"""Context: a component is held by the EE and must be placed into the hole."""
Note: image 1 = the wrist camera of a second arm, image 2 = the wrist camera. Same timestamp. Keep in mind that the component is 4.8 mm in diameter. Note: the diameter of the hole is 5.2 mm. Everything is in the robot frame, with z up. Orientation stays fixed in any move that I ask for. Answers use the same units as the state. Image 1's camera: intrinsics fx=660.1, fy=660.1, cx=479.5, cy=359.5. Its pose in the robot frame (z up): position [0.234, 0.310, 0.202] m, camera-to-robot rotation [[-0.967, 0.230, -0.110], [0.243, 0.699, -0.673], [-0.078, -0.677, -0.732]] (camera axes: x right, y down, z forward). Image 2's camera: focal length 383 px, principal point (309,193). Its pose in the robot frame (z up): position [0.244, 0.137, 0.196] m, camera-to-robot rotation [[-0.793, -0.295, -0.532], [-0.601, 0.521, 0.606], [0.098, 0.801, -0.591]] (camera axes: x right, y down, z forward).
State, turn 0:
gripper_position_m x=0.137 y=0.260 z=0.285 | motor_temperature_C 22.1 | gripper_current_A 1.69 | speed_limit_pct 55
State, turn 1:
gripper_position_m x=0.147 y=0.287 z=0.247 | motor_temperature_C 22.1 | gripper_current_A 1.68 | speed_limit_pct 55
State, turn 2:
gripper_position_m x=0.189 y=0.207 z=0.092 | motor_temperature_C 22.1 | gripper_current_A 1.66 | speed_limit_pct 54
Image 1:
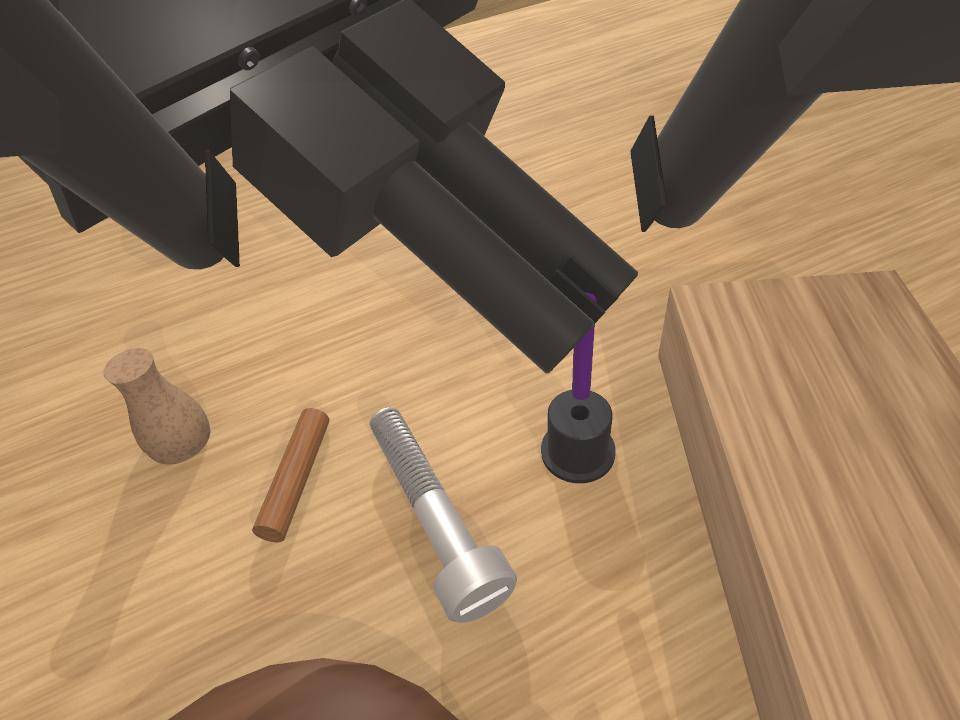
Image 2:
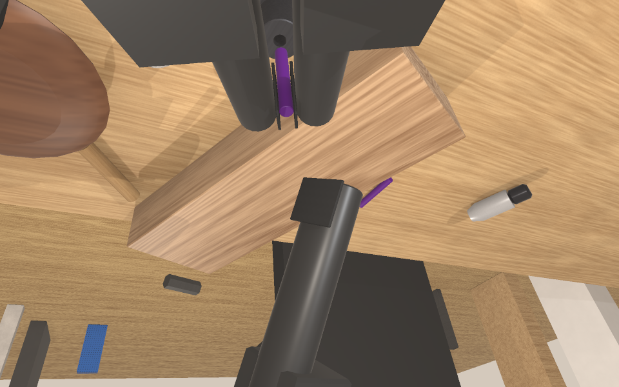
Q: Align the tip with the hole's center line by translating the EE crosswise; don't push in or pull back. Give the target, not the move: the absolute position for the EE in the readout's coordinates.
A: x=0.189 y=0.207 z=0.092
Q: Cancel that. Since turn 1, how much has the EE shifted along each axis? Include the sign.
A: x=0.042 y=-0.080 z=-0.155
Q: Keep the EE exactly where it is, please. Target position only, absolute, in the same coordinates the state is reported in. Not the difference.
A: x=0.189 y=0.207 z=0.092
